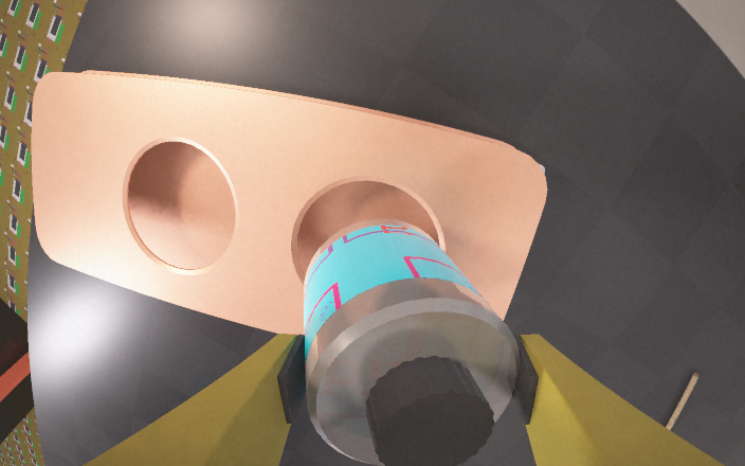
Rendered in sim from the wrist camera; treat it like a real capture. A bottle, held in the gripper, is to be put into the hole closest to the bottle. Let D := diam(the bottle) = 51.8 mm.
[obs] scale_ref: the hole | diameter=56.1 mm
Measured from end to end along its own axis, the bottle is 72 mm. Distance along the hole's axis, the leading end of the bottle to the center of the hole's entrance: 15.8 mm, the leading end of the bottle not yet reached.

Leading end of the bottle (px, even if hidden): [377, 287]
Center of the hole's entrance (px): [366, 253]
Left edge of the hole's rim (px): [296, 237]
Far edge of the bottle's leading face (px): [365, 343]
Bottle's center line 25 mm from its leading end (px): [391, 324]
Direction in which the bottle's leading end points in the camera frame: [-0.24, -0.33, 0.91]
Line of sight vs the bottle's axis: 28°
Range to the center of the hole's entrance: 15.6 cm
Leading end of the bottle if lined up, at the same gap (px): [362, 270]
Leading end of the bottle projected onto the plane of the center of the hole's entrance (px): [380, 269]
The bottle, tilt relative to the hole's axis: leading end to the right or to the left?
Left
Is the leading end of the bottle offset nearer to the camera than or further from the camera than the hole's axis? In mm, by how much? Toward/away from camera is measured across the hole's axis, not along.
5 mm further
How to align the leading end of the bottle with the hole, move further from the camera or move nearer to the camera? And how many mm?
5 mm nearer
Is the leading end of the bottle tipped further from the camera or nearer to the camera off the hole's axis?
Further
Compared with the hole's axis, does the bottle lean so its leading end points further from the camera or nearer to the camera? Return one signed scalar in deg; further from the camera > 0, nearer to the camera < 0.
3
